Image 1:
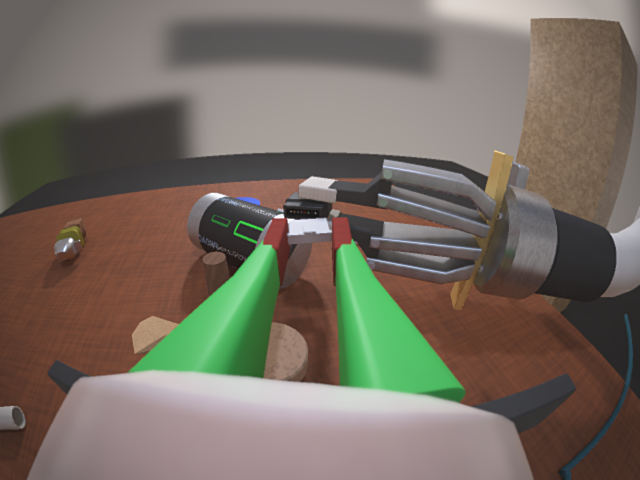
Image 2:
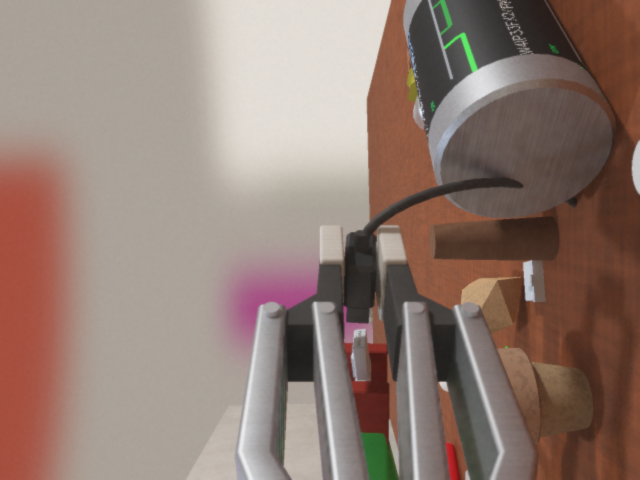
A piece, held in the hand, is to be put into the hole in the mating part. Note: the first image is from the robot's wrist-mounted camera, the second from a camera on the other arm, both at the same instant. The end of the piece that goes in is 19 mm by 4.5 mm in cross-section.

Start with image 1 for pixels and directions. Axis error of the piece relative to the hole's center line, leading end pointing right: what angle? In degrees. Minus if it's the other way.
-18.8

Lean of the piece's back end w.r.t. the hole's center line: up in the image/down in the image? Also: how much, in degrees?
Down, 9.2°

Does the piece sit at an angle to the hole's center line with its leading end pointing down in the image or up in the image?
Up

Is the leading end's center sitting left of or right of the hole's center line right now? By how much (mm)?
Right, 5.9 mm

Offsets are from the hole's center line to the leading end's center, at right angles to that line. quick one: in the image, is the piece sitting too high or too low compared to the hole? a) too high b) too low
b

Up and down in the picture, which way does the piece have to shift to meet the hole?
Up
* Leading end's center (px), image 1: (307, 222)
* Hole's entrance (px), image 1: (302, 213)
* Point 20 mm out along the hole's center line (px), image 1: (290, 227)
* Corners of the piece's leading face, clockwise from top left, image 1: (288, 220), (326, 217), (326, 225), (289, 227)
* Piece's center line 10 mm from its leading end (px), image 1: (309, 233)
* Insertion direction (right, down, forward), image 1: [0.22, -0.42, 0.88]
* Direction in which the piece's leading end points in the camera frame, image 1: [-0.11, -0.57, 0.82]
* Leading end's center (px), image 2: (359, 337)
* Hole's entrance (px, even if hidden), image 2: (358, 304)
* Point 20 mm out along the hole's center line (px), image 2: (356, 347)
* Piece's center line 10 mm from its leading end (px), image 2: (362, 363)
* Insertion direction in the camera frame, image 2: [0.00, -0.87, -0.50]
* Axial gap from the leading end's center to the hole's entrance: 10.5 mm
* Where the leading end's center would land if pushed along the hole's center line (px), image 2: (360, 314)
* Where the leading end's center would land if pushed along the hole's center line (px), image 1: (312, 215)

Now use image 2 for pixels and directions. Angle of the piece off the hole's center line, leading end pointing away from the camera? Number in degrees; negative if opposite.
+19.0

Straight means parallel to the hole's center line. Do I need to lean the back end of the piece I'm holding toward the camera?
No.
